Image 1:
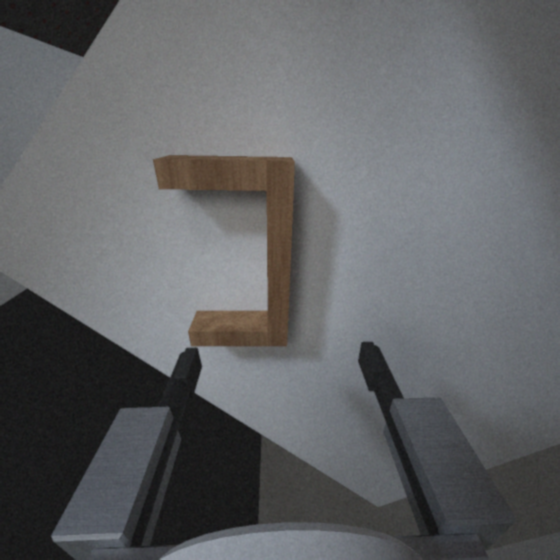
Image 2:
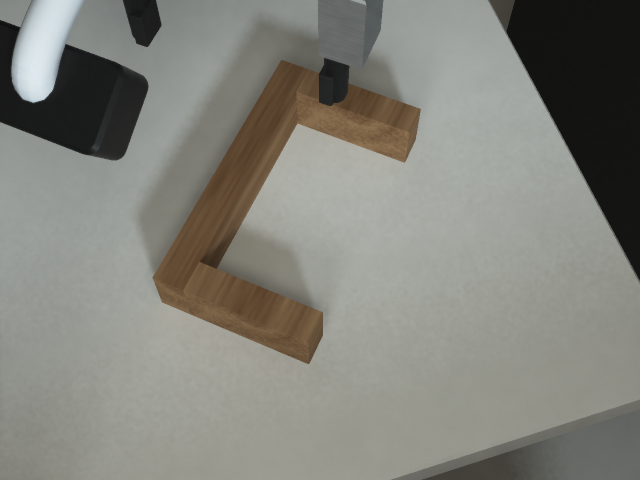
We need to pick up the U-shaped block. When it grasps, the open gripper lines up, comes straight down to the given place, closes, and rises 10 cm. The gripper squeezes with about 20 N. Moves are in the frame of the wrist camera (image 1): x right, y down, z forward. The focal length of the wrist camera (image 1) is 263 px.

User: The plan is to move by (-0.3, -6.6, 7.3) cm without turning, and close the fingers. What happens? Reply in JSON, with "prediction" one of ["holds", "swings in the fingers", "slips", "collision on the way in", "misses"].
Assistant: {"prediction": "holds"}
